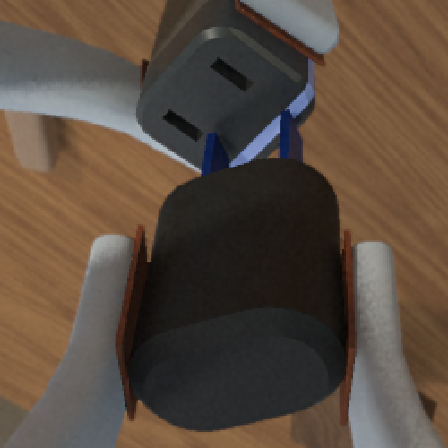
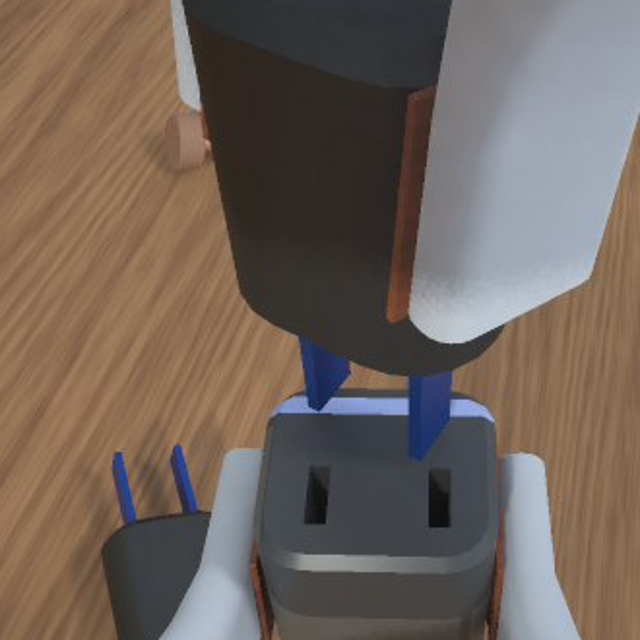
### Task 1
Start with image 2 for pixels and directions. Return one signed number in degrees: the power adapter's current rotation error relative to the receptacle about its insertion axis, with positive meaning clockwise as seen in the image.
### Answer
29
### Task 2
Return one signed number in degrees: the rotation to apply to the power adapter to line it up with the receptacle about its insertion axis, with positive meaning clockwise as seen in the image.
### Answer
-29
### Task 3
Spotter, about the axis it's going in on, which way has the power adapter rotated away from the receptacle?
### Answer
Clockwise
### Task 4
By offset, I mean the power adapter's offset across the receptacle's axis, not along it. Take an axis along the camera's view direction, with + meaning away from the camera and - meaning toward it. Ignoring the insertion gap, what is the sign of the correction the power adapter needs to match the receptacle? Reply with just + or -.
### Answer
-
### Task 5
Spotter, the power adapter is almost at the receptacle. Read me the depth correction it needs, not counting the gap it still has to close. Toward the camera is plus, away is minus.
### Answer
+9.7 mm
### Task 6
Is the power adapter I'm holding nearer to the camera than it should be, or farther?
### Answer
It's farther than it should be.
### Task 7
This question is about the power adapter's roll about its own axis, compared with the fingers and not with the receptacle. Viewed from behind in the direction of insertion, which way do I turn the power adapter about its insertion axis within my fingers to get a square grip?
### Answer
Clockwise
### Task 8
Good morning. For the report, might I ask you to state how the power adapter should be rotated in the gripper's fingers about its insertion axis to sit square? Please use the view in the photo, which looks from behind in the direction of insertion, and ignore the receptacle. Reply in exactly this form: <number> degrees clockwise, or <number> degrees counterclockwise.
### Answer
22 degrees clockwise
